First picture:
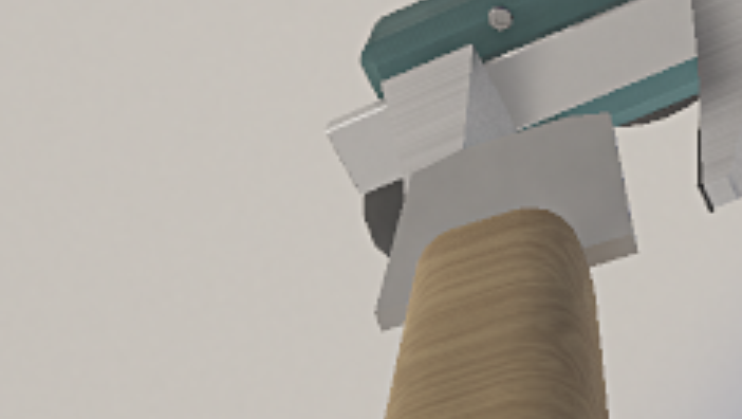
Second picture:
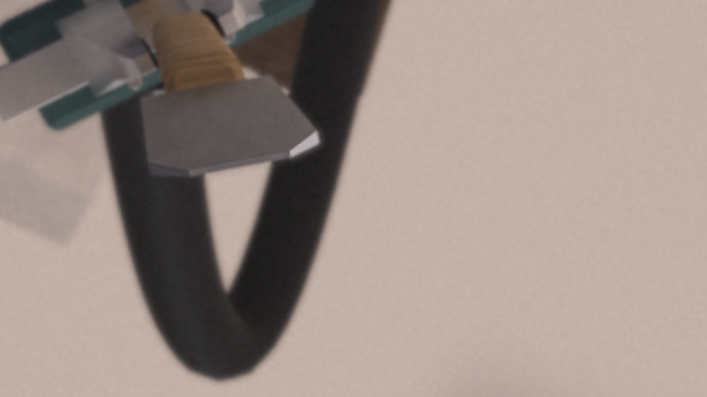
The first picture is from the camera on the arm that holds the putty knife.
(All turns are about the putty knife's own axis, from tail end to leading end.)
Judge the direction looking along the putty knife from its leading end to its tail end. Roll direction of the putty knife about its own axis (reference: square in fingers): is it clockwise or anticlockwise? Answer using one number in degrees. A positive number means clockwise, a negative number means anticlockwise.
15
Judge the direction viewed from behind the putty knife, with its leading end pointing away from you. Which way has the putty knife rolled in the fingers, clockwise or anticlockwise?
anticlockwise
